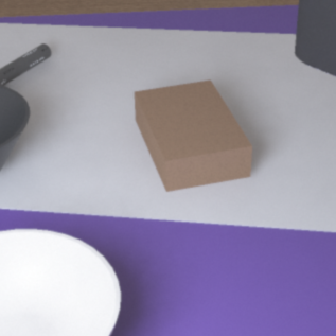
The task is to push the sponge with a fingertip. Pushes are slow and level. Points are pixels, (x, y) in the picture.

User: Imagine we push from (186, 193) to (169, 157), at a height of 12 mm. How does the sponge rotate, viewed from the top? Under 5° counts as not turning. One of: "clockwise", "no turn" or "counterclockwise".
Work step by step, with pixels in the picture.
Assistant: In the picture, it goes mostly up.
The center of mass is at (189, 132).
The push's line passes left of the center of mass.
Pushing up, left of the center of mass, turns it clockwise.
Answer: clockwise
